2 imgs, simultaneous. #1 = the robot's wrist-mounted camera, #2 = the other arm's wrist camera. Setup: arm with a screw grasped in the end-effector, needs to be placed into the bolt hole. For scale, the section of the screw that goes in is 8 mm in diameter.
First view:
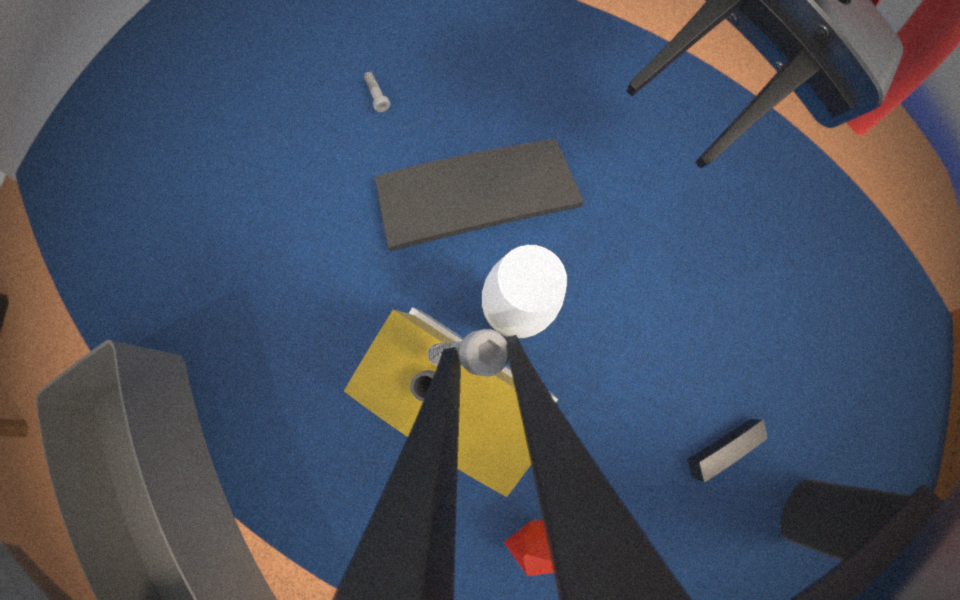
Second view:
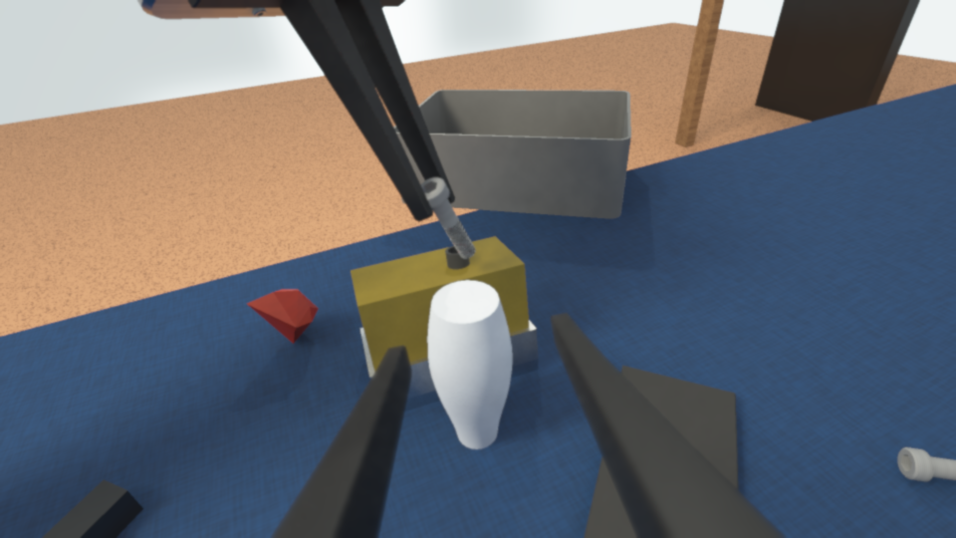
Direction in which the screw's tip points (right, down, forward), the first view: [-0.41, 0.17, 0.89]
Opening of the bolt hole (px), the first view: (424,386)
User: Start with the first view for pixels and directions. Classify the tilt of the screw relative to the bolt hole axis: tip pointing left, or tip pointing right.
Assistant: Left
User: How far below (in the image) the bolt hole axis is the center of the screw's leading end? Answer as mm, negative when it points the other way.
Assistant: -12.7
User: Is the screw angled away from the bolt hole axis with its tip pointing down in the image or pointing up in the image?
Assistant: Down
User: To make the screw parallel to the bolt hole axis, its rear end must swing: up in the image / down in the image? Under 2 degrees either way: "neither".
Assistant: Down
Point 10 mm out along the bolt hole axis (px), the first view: (419,390)
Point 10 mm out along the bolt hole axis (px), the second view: (453,231)
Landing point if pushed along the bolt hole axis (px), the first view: (439,353)
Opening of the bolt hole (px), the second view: (456,249)
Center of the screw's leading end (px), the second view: (468,252)
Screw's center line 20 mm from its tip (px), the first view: (457,353)
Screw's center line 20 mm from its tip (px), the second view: (451,224)
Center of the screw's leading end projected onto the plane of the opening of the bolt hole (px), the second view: (468,258)
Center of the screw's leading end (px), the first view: (437,354)
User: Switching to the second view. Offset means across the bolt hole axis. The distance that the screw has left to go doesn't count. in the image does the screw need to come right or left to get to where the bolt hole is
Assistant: left
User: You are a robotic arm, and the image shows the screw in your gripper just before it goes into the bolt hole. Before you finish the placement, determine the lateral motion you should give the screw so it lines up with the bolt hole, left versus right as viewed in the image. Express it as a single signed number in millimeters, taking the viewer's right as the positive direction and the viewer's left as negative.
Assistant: -5.3 mm
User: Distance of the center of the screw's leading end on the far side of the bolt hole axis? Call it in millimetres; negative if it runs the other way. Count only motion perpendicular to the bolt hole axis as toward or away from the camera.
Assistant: -12.8
